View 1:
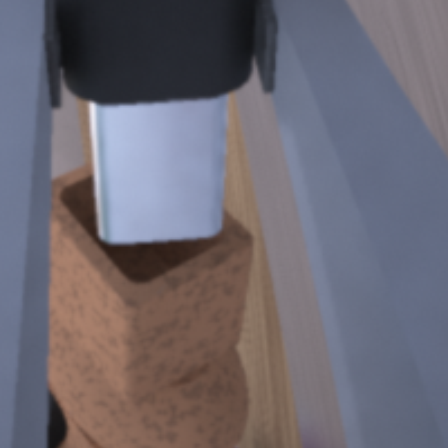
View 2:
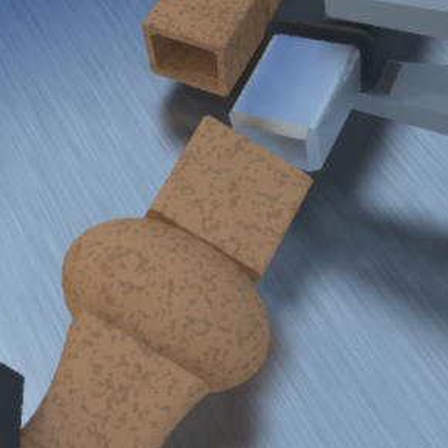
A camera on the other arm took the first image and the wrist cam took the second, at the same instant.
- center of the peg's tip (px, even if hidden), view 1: (156,191)
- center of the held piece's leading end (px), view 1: (140,215)
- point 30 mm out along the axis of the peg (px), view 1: (157,323)
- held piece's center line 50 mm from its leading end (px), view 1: (137,398)
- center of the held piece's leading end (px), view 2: (244,166)
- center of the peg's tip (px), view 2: (271,147)
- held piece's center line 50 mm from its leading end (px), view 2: (135,358)
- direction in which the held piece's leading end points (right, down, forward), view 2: [0.49, -0.83, 0.26]
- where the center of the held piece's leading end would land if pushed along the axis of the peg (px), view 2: (258,139)
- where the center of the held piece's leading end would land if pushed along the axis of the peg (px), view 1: (139,177)

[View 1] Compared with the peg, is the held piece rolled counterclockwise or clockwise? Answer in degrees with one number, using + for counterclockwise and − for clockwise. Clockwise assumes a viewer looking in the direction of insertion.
-31

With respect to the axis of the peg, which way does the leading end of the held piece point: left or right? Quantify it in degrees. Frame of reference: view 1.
right, 1 degree

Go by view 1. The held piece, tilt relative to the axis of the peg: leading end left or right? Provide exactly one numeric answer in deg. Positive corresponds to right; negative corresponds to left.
1

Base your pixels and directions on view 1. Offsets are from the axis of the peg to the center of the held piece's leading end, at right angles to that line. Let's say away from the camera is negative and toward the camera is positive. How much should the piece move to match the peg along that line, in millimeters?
+2.7 mm

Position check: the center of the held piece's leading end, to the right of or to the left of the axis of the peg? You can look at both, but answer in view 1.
left
